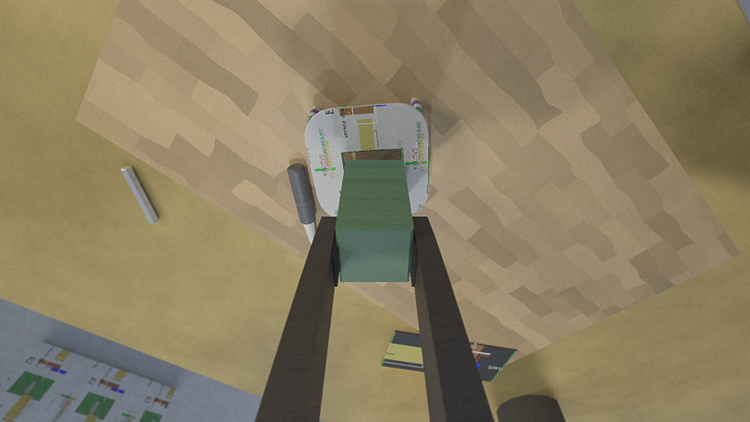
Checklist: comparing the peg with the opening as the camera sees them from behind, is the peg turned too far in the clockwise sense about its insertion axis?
Yes
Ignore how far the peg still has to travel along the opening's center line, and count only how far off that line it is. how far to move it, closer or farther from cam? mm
closer, 1 mm
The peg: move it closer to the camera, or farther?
Closer
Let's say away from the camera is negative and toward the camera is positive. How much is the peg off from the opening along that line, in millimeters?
-1 mm
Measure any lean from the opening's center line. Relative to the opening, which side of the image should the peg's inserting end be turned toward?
Right
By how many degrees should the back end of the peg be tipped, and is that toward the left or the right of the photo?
2°, toward the left.
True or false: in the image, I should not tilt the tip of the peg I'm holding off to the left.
True
